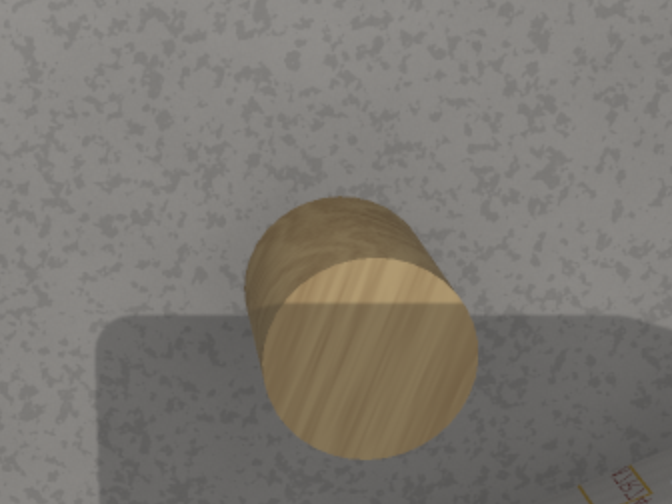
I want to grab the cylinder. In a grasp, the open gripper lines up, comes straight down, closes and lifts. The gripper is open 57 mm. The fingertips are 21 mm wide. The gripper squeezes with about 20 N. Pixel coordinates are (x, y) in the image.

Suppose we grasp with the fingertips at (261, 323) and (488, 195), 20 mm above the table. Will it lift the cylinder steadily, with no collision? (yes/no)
no
